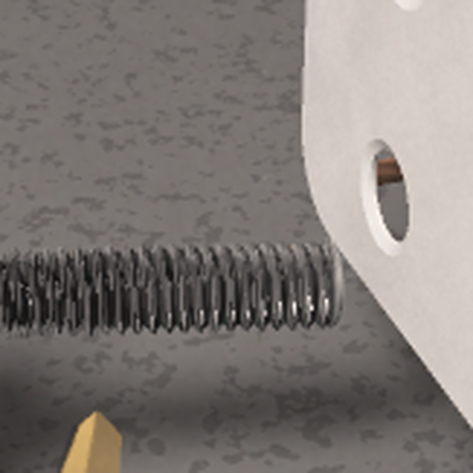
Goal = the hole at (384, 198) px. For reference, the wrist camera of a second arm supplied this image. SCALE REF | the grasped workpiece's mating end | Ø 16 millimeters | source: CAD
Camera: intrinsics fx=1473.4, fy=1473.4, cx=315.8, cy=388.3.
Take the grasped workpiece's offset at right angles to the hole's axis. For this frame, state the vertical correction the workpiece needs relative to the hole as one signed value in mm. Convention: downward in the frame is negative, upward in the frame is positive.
+13 mm

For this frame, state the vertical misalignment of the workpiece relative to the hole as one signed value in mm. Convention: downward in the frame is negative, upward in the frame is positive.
-13 mm

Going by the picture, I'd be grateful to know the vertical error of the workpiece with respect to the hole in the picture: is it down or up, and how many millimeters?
Down, 13 mm

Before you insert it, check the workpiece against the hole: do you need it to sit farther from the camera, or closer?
Closer

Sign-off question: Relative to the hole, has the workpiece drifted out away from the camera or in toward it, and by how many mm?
Out away from the camera, 9 mm

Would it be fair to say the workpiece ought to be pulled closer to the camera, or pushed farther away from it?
pulled

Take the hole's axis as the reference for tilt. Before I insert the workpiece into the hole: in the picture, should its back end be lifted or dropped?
Dropped

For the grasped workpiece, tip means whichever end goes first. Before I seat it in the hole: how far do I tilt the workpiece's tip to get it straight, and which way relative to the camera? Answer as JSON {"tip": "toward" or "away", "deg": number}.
{"tip": "away", "deg": 6}

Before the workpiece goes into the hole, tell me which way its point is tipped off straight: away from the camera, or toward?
Toward

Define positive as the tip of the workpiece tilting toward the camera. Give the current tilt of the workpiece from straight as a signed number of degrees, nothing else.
6
